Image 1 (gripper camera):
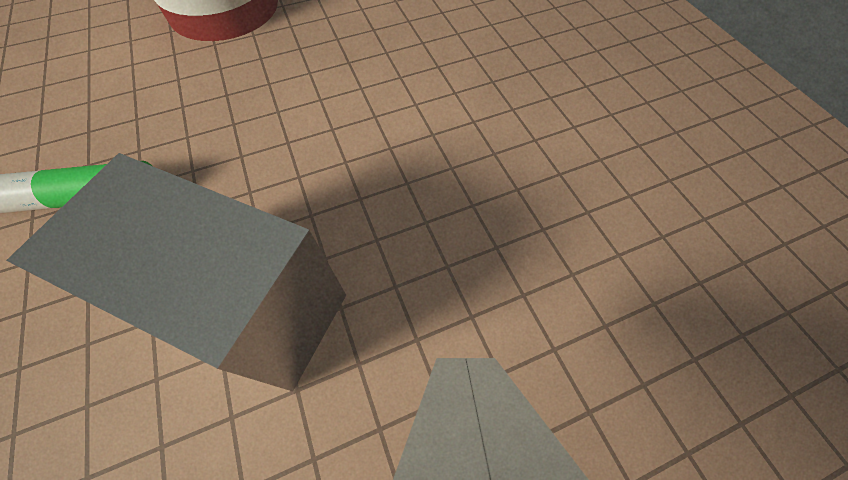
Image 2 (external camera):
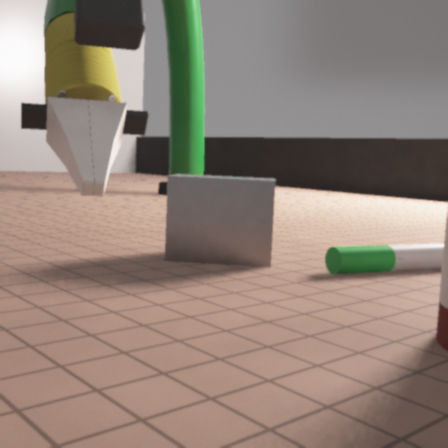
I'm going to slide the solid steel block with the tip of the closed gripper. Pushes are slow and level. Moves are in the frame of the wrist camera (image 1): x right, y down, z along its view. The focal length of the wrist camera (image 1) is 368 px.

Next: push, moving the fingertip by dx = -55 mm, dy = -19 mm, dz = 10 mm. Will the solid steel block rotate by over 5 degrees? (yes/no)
no

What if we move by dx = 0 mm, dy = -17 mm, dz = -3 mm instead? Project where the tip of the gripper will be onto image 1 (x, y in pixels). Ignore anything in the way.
(465, 311)

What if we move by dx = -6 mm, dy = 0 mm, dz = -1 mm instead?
(441, 378)
